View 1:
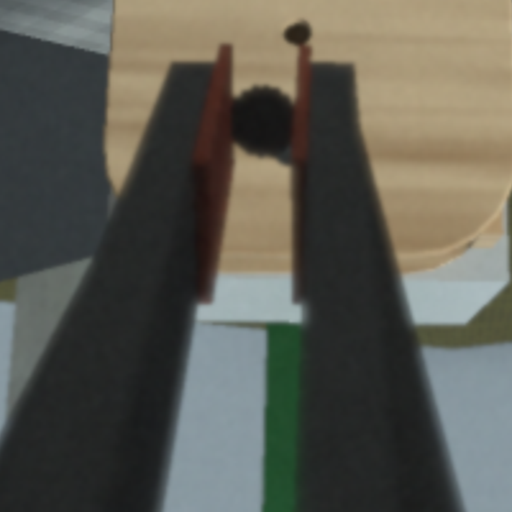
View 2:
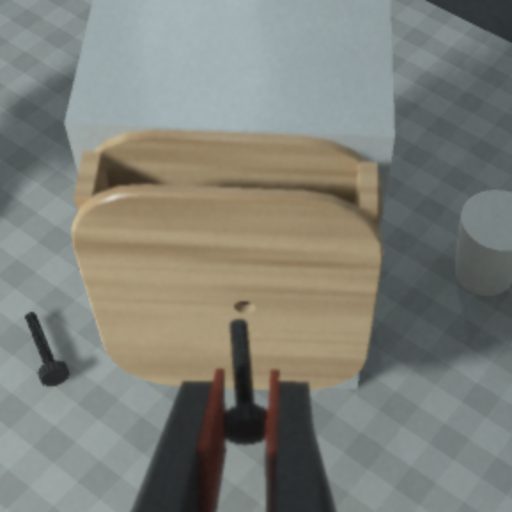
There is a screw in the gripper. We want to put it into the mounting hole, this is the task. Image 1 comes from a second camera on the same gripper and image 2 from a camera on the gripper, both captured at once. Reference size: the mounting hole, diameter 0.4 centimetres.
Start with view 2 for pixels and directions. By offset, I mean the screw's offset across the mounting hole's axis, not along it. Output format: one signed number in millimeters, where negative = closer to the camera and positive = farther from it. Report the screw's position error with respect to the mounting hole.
-22
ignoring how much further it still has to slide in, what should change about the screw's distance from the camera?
make it farther
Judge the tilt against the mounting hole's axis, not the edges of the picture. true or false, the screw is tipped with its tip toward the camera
false
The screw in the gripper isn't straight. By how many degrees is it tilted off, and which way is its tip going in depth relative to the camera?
5°, tip away from the camera
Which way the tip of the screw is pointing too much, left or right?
It points too much to the left.
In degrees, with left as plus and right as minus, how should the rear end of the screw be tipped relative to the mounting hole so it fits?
+7°
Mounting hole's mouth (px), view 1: (297, 31)
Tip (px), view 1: (287, 154)
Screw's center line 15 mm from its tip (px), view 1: (269, 129)
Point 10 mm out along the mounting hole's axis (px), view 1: (298, 4)
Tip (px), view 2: (238, 323)
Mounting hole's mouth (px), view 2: (244, 307)
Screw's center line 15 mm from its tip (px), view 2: (244, 401)
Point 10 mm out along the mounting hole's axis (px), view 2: (240, 351)
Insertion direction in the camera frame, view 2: [0.02, -0.86, 0.51]
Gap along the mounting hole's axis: 1.9 cm
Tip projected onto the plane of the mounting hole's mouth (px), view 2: (245, 231)
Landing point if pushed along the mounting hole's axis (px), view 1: (286, 191)
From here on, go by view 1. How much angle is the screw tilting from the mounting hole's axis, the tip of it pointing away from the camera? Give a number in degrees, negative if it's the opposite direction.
5
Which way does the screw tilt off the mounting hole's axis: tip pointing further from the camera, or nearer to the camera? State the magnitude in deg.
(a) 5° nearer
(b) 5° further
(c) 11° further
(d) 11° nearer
b
